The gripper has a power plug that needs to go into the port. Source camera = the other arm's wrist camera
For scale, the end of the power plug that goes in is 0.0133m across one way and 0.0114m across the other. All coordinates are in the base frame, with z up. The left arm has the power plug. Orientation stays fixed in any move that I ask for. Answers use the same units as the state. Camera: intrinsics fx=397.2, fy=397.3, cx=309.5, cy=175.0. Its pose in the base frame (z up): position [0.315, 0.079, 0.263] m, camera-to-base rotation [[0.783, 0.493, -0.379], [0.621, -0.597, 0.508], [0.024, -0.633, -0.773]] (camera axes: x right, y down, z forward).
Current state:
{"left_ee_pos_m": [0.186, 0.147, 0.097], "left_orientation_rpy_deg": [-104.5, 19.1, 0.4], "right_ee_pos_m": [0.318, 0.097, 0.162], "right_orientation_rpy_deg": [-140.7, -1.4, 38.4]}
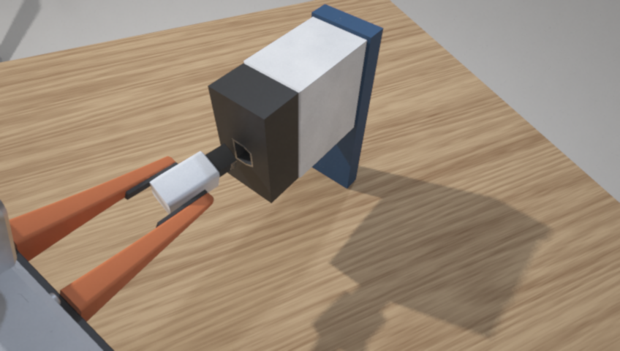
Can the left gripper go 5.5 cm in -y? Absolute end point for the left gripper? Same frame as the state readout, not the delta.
[0.186, 0.092, 0.097]
